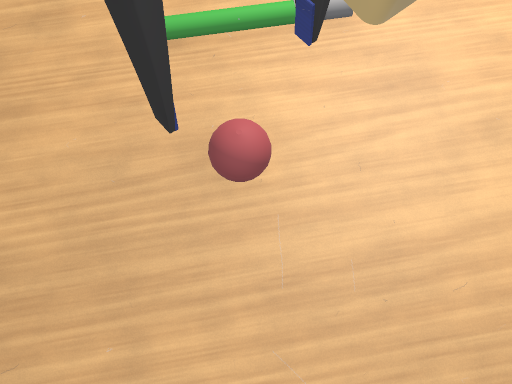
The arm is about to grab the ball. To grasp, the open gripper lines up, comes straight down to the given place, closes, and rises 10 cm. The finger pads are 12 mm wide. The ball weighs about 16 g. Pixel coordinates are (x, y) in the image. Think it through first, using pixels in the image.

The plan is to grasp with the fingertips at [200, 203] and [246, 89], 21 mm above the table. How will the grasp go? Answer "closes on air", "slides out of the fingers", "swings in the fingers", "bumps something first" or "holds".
Way in: clear.
The fingers overlap it by 16 mm from their tips.
Width at the pads: 35 mm
Once gripped, the pads press on it about 20° from head-on.
Weight: about 16 g
Center of mass: [239, 150], 10 mm horizontally from the middle of where it's gripped
The pads can hold that.
Answer: holds
